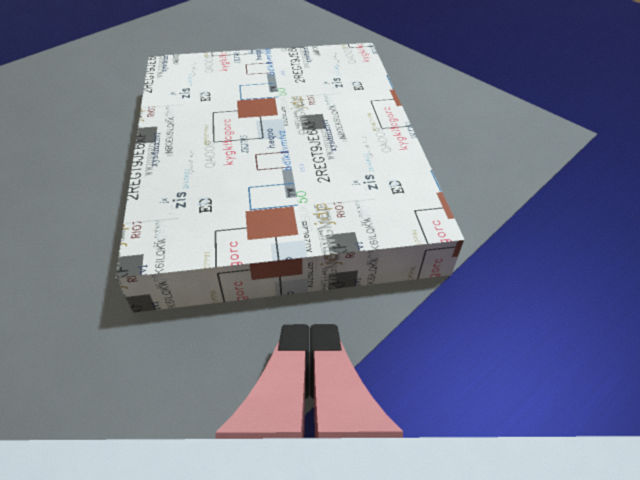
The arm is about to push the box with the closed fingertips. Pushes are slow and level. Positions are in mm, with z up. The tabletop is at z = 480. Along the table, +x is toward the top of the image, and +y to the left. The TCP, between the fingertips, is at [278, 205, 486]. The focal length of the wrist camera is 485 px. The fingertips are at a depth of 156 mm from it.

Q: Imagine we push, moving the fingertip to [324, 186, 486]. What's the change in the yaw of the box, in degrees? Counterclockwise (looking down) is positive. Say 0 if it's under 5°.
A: 10

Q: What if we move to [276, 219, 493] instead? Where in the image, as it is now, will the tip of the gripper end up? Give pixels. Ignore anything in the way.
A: [262, 338]

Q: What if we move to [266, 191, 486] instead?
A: [354, 382]

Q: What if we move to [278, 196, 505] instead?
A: [338, 314]

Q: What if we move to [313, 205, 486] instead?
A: [311, 262]
